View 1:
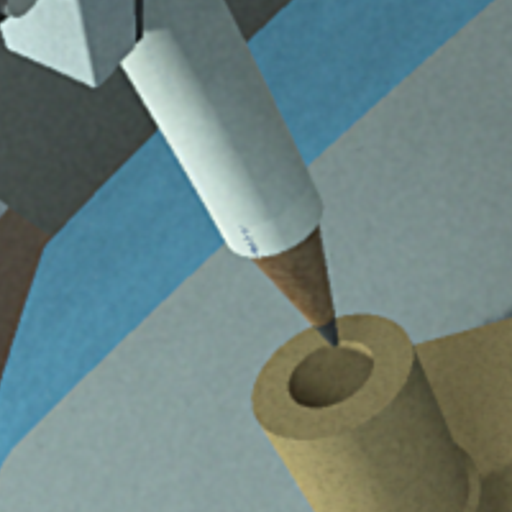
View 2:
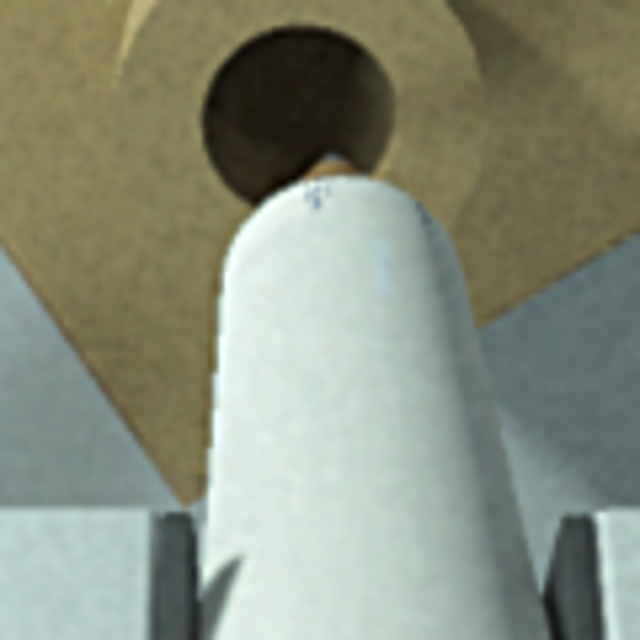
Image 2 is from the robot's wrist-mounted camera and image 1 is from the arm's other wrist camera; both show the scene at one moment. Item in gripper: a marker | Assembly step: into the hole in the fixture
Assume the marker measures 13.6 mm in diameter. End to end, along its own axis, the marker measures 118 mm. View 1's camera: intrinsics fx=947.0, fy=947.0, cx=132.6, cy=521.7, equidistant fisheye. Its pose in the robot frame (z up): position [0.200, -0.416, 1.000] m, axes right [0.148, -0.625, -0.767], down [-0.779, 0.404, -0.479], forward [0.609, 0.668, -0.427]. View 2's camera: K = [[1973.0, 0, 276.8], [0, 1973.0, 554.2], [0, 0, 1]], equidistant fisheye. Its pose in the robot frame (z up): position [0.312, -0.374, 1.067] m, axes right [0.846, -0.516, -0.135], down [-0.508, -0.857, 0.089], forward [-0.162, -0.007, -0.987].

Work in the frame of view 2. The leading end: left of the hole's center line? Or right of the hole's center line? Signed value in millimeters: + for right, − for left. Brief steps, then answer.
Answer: Leading end at (332, 164), hole at (300, 122)
Gap along the axis ≈ 4.9 mm
Pushed straight in, it lands at (326, 150)
Its miss has a component of 26.0 px right
Scale that way ≈ 14.13 px/mm
Offset = 26.0 / 14.13 = 1.8 mm
Final answer: 1.8
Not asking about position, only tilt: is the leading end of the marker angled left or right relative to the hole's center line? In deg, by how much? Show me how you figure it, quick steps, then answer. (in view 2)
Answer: Leading end at (332, 164)
50 mm back along its center line: (360, 490)
If it were straight, that would be at (422, 384)
The difference has a component of 59.6 px left
At about 22.22 px/mm, that's 59.6 / 22.22 = 2.7 mm
Its tail end leans asin(2.7 / 50) = 3° that way, so its leading end points right
Final answer: Right, 3 degrees
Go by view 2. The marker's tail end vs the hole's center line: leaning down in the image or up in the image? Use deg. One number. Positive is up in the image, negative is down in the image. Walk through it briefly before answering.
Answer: Leading end at (332, 164)
50 mm back along its center line: (360, 490)
If it were straight, that would be at (422, 384)
The difference has a component of 107.3 px down in the image
At about 21.11 px/mm, that's 107.3 / 21.11 = 5.1 mm
Its tail end leans asin(5.1 / 50) = 6° that way, so its leading end points up in the image
Final answer: -6
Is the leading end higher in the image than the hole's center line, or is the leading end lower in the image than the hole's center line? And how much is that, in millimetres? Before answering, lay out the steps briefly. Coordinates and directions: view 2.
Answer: Leading end at (332, 164), hole at (300, 122)
Gap along the axis ≈ 4.9 mm
Pushed straight in, it lands at (326, 150)
Its miss has a component of 28.7 px down in the image
Scale that way ≈ 13.83 px/mm
Offset = 28.7 / 13.83 = 2.1 mm
Final answer: Lower, 2.1 mm
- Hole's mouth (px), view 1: (330, 373)
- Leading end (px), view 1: (335, 343)
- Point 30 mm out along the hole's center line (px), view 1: (244, 219)
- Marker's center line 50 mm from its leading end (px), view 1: (190, 64)
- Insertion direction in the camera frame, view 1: [0.50, 0.59, 0.63]
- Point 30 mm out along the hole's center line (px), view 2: (335, 215)
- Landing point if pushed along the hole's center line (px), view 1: (347, 366)
